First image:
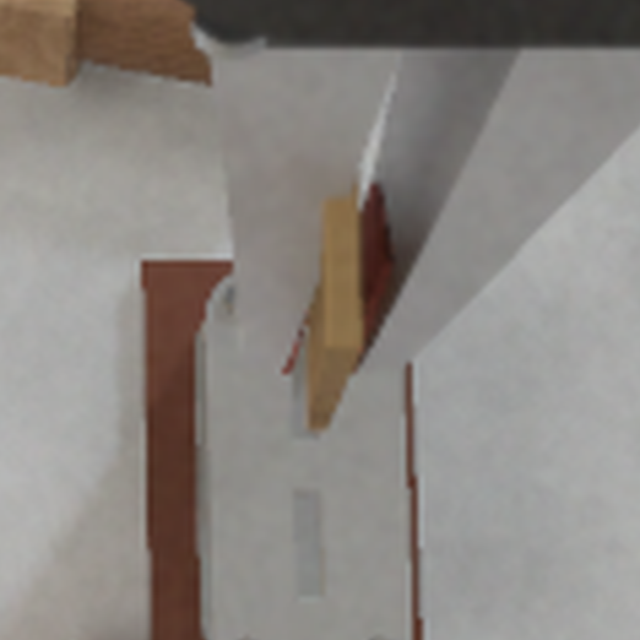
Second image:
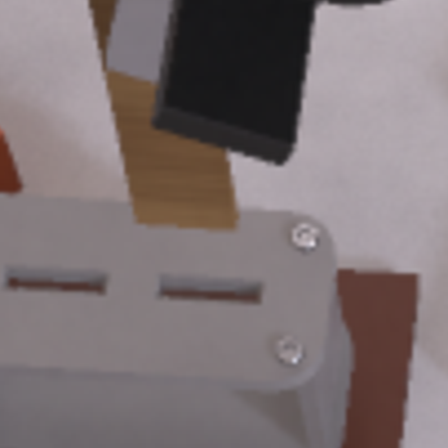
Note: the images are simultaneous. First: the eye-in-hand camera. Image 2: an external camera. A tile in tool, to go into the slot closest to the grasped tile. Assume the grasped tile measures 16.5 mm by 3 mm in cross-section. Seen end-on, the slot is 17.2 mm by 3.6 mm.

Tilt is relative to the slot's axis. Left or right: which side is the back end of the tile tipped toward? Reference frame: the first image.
Left
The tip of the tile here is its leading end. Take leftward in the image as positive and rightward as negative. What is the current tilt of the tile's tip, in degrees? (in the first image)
-7°
